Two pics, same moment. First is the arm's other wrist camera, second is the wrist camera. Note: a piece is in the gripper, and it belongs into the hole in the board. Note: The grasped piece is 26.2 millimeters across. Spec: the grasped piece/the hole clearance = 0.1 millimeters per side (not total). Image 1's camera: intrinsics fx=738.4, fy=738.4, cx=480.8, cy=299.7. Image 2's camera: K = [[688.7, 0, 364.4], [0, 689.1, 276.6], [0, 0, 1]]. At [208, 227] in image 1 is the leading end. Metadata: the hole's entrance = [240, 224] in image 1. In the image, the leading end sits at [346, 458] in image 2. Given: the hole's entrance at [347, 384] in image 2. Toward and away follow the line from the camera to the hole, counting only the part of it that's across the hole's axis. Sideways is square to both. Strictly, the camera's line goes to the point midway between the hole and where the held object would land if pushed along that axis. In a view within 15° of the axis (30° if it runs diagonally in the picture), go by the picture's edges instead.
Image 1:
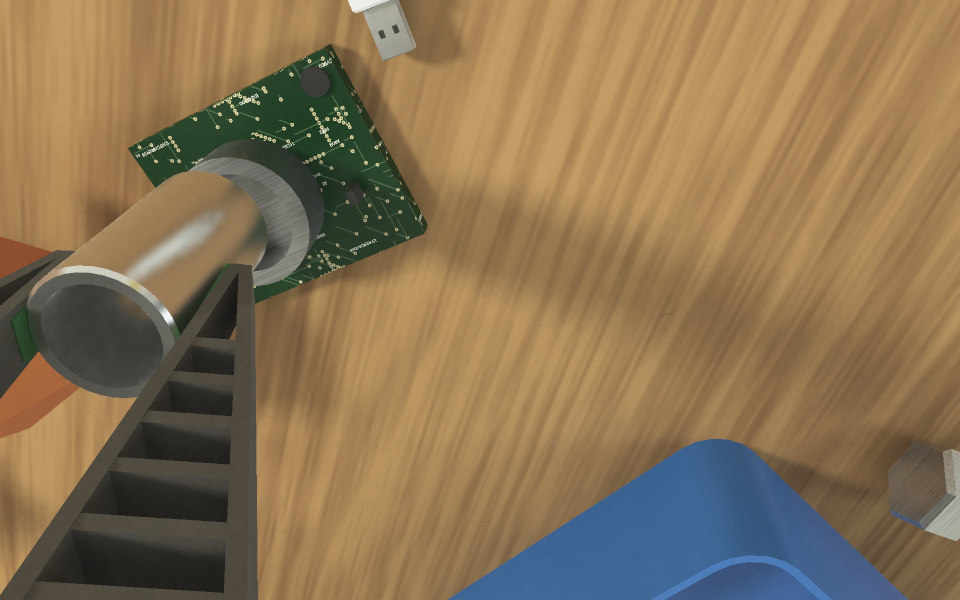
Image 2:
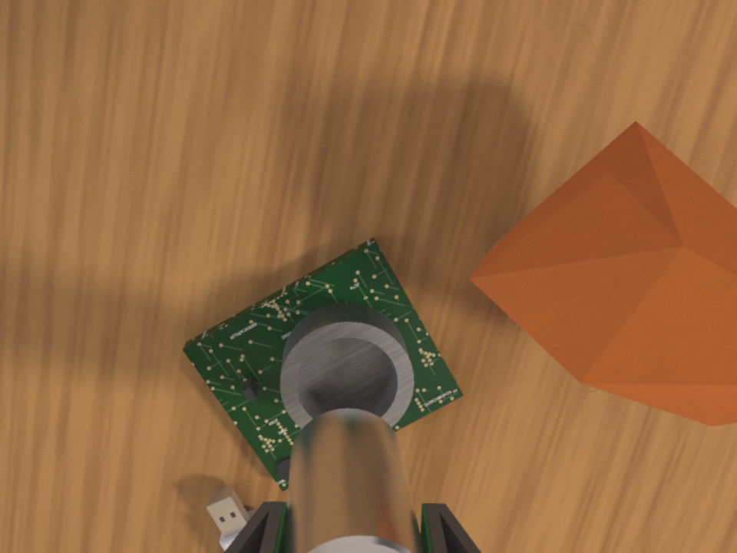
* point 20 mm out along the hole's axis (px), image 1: [209, 259]
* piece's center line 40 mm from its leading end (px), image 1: [118, 321]
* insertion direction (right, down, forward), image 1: [0.07, -0.49, 0.87]
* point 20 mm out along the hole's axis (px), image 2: [351, 422]
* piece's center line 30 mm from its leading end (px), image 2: [352, 543]
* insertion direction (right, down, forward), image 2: [-0.07, -0.29, 0.95]
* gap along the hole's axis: 21 mm
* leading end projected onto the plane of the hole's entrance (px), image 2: [343, 414]
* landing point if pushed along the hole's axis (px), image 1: [242, 192]
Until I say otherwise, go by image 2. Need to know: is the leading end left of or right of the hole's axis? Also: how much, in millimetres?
left, 2 mm
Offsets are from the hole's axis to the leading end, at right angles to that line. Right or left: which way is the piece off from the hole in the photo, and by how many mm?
Left, 2 mm
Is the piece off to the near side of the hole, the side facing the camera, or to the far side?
far
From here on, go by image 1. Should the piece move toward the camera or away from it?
away
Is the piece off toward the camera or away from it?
toward
